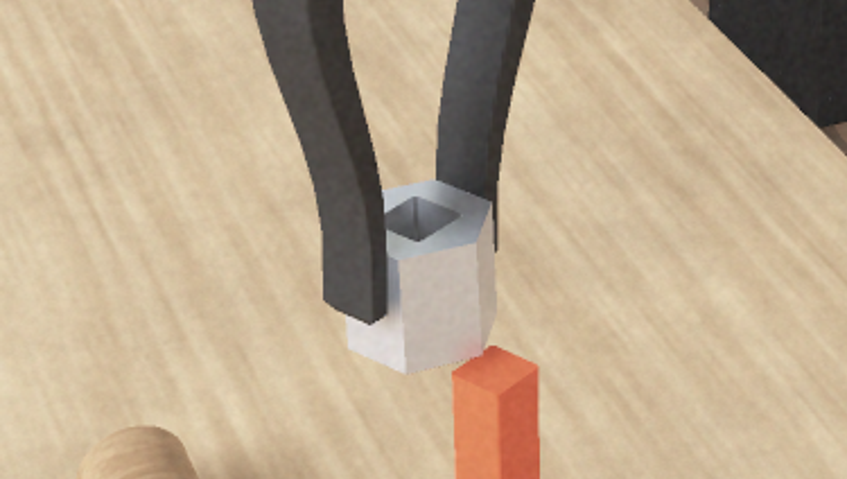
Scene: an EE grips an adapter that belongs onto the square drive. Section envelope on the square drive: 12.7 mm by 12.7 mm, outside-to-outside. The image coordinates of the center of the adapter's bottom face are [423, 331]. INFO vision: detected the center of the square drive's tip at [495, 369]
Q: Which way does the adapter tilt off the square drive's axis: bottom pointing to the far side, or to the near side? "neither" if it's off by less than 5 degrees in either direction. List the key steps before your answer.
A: If it were straight, the adapter would be seen about 56° from end-on
It's seen about 57° from end-on
Its top leans 57 - 56 = 1° to the far side, so its bottom points to the near side
Answer: neither
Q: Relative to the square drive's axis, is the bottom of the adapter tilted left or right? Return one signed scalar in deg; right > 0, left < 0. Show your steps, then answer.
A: Bottom at [423, 331]
20 mm back along its center line: [418, 248]
If it were straight, that would be at [420, 249]
The difference has a component of 2.0 px left
At about 5.09 px/mm, that's 2.0 / 5.09 = 0.4 mm
Its top leans asin(0.4 / 20) = 1° that way, so its bottom points right
Answer: 1
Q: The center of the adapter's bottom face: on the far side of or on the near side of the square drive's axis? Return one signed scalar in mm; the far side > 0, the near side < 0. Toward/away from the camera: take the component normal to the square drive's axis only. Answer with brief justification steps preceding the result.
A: Bottom at [423, 331], square drive at [495, 369]
Gap along the axis ≈ 2.3 mm
Pushed straight on, it lands at [424, 341]
Its miss has a component of 32.8 px to the far side
Scale that way ≈ 2.84 px/mm
Offset = 32.8 / 2.84 = 11.5 mm
Answer: 11.5
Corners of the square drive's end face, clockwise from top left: [449, 373], [492, 344], [540, 365], [498, 395]
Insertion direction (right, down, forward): [-0.06, 0.90, 0.44]
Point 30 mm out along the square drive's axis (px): [492, 243]
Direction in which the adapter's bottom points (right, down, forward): [-0.04, 0.90, 0.43]
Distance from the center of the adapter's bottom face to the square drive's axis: 18.1 mm
